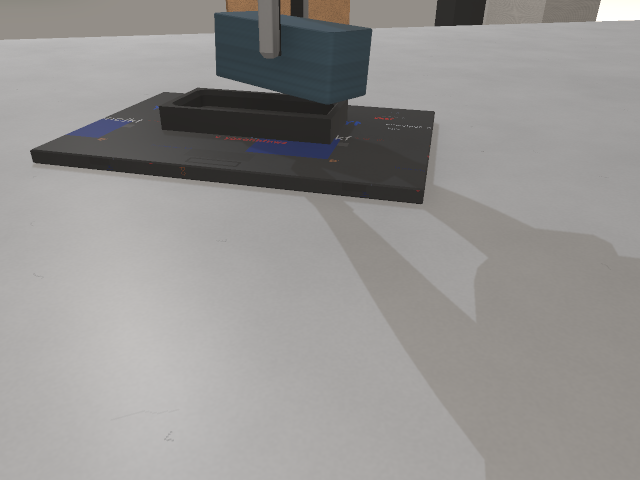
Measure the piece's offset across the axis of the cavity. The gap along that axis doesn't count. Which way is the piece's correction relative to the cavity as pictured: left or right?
Left
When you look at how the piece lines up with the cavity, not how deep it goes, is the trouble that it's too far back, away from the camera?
No
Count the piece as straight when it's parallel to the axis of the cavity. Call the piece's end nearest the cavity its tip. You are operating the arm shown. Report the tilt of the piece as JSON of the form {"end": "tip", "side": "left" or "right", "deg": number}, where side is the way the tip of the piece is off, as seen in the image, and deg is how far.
{"end": "tip", "side": "left", "deg": 3}
